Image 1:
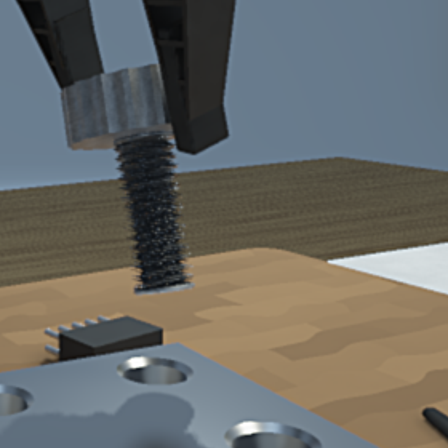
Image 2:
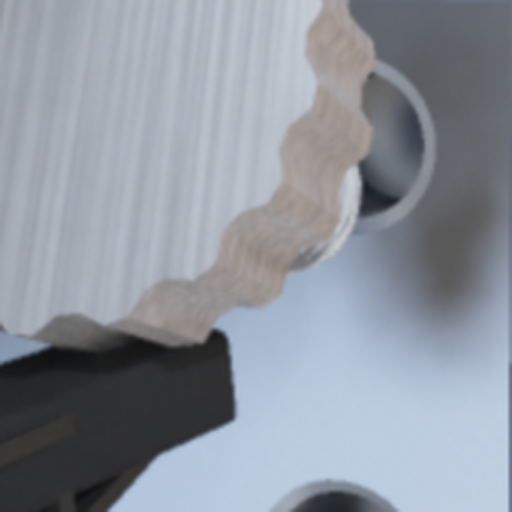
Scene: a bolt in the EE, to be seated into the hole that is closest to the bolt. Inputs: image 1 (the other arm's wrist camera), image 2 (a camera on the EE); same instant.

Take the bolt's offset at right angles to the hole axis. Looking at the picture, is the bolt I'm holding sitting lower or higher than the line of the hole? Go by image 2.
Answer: lower

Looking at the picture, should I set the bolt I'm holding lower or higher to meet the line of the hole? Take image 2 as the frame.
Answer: higher

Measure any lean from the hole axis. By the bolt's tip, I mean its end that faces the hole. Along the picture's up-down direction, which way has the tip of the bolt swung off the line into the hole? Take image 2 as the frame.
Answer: Downward

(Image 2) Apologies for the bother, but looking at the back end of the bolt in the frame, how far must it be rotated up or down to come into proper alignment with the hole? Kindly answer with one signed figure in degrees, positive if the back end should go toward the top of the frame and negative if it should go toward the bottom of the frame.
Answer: -15°
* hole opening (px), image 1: (154, 370)
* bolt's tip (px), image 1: (164, 291)
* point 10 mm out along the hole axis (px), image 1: (155, 341)
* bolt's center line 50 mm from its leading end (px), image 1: (142, 135)
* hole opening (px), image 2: (347, 143)
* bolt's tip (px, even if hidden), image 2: (285, 195)
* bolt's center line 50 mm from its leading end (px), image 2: (131, 96)
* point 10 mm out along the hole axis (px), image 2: (327, 147)
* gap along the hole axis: 28.5 mm
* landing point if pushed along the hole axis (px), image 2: (347, 178)
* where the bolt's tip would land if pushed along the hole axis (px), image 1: (163, 375)
